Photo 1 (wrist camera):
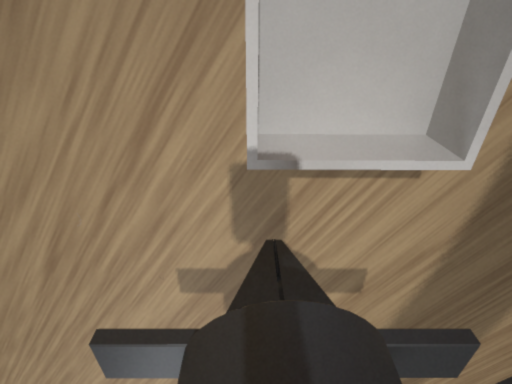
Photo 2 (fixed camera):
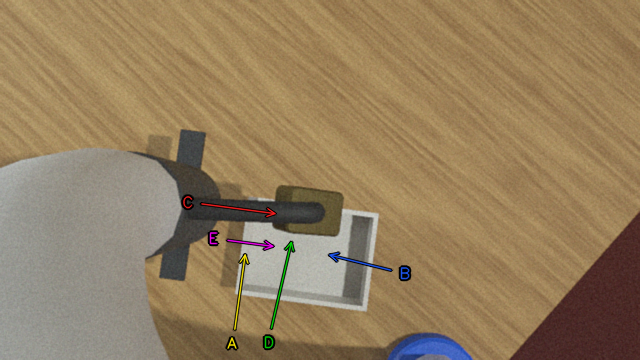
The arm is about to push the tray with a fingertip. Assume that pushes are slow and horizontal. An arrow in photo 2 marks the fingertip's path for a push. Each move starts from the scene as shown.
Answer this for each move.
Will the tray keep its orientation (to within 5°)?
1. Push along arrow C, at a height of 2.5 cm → No.
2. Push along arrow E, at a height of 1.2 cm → Yes.
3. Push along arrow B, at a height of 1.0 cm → Yes.
